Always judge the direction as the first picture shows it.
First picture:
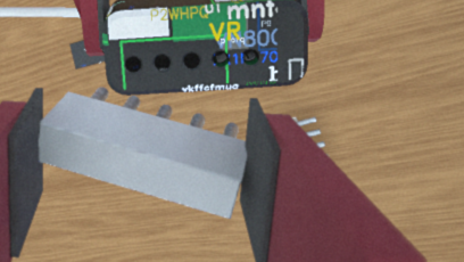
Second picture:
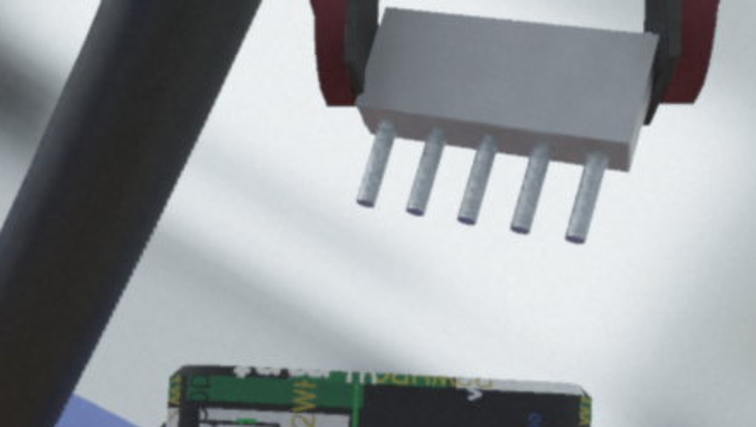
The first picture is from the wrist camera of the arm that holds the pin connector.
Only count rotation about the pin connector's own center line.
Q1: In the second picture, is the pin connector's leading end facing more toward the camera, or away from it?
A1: Toward

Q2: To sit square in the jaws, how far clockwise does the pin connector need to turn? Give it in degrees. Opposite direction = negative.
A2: -8

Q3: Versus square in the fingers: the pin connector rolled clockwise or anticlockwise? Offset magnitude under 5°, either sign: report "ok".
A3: Clockwise
